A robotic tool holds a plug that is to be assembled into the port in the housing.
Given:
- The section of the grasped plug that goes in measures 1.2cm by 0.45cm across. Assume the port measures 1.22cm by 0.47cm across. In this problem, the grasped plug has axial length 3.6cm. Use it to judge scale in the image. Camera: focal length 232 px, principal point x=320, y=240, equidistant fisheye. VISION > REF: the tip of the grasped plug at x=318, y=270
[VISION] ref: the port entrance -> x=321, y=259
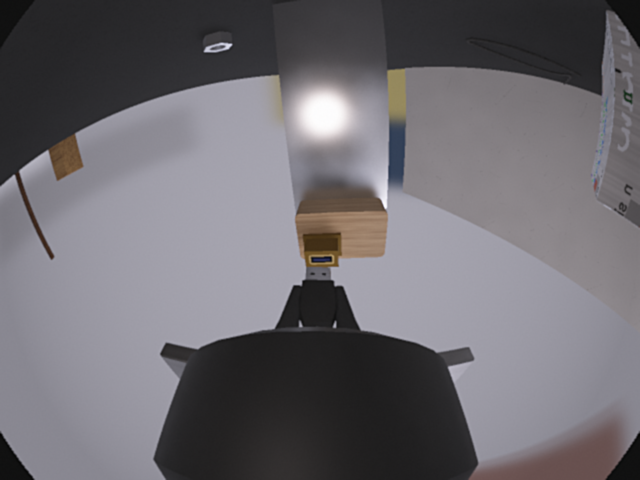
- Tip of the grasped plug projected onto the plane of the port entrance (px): x=320, y=251
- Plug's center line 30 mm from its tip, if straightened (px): x=313, y=318
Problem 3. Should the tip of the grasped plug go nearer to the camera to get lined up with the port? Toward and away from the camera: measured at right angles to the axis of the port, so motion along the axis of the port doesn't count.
No
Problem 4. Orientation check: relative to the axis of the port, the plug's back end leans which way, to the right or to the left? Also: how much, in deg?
Right, 2.8°
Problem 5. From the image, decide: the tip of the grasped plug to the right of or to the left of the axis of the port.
Left
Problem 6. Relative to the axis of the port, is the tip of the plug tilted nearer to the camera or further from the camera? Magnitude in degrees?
Further, 4.2°
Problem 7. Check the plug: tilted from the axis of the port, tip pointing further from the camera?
Yes
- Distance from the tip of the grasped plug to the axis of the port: 5 mm
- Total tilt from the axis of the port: 5.1°
